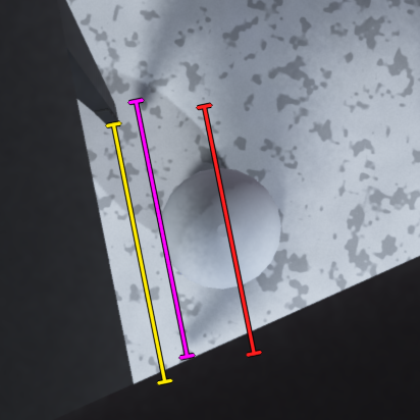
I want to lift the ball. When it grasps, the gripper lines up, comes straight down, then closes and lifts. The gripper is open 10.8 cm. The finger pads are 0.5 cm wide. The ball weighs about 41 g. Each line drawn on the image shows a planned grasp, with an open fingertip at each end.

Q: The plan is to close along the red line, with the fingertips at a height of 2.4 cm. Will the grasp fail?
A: No
